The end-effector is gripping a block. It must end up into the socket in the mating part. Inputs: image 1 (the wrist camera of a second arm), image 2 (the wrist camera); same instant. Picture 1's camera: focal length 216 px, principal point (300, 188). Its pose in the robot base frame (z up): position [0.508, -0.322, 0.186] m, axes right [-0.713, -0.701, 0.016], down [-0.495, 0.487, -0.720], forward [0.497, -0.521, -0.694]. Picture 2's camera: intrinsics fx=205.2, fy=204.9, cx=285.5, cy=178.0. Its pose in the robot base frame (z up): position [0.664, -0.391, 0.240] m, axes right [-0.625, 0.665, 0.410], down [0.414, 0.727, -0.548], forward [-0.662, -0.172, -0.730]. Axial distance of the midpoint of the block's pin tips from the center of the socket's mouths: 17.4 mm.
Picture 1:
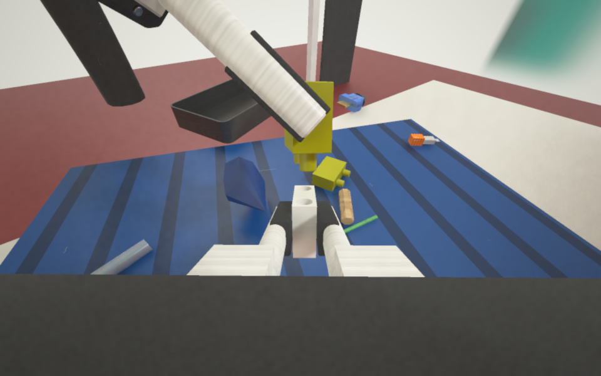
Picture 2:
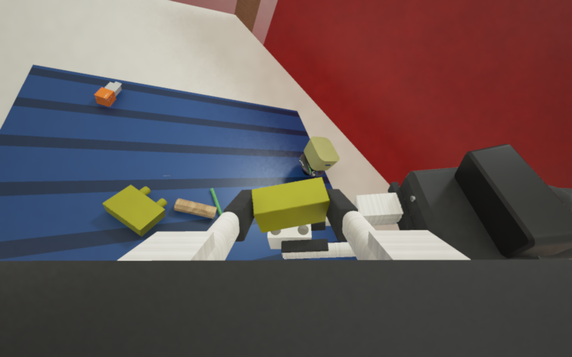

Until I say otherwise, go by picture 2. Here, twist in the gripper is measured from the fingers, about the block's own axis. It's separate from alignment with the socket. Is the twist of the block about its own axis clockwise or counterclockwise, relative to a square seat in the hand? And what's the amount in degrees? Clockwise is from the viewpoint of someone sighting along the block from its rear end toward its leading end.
10° counterclockwise

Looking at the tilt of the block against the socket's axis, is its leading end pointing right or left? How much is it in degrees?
2° right

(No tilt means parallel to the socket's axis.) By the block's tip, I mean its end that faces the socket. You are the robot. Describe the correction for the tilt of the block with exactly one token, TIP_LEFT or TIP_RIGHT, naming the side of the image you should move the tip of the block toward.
TIP_LEFT

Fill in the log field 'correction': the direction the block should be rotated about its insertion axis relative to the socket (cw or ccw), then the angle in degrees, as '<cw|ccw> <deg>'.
cw 10

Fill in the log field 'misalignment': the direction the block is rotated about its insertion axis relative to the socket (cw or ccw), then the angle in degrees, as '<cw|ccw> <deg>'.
ccw 10
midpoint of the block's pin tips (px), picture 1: (304, 166)
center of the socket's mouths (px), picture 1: (304, 194)
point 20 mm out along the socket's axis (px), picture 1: (304, 161)
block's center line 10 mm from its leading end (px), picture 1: (304, 148)
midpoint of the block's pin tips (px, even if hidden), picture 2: (291, 221)
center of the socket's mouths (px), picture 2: (289, 229)
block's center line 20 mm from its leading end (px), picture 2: (290, 209)
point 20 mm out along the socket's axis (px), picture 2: (289, 219)
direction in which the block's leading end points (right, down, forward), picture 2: [0.06, 0.57, 0.82]
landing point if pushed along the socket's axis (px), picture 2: (291, 229)
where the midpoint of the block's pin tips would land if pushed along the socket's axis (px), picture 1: (304, 195)
